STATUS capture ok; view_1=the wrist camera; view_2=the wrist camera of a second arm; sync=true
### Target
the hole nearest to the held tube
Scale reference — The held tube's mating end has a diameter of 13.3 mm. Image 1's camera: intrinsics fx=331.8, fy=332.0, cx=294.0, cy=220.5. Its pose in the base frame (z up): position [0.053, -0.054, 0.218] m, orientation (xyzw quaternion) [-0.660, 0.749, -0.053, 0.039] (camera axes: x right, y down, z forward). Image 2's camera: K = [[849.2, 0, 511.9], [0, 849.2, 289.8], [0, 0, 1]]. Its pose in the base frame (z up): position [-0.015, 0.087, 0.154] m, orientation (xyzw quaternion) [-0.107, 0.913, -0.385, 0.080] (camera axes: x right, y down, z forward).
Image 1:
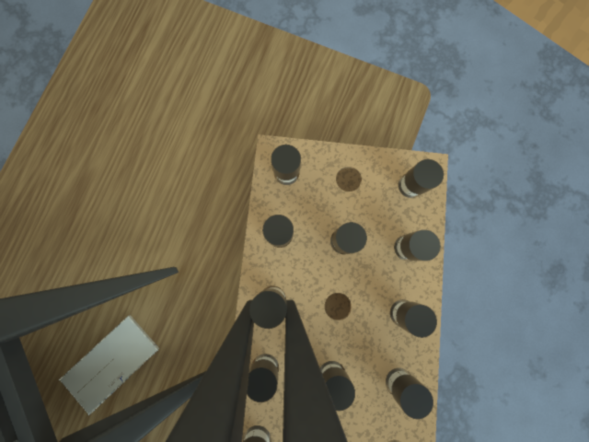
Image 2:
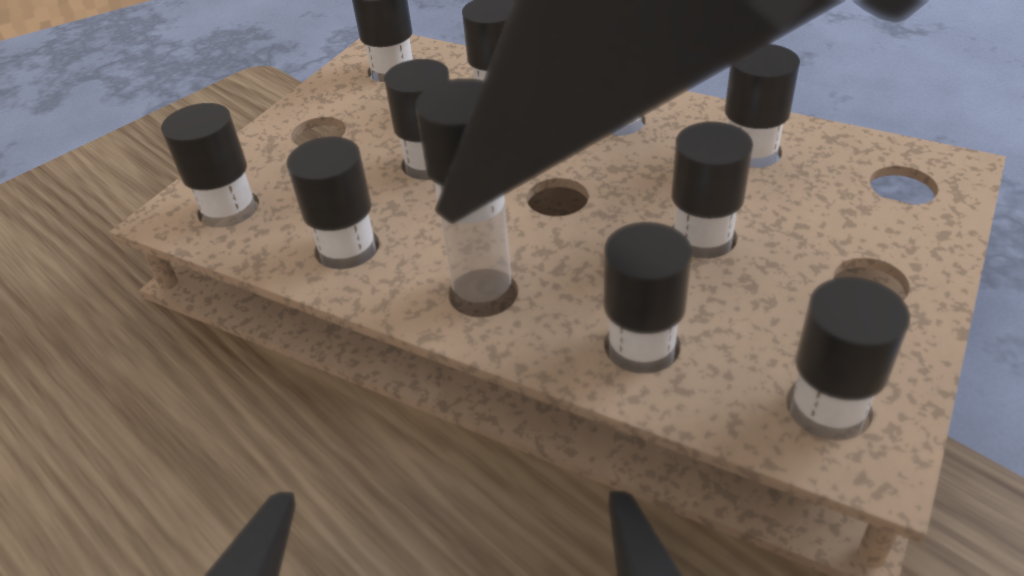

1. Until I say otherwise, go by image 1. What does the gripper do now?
It's lined up and straight, so guide it straight in.
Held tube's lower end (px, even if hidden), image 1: [273, 298]
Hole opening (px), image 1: [272, 299]
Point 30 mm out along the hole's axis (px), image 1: [269, 306]
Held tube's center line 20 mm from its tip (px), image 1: [271, 302]
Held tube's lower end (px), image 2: [481, 283]
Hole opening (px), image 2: [483, 292]
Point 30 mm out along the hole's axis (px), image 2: [470, 183]
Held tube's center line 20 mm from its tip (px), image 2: [472, 212]
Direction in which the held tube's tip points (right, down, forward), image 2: [0.07, 0.72, 0.69]
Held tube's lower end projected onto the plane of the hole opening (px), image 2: [482, 289]
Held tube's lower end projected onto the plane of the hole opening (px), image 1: [273, 298]
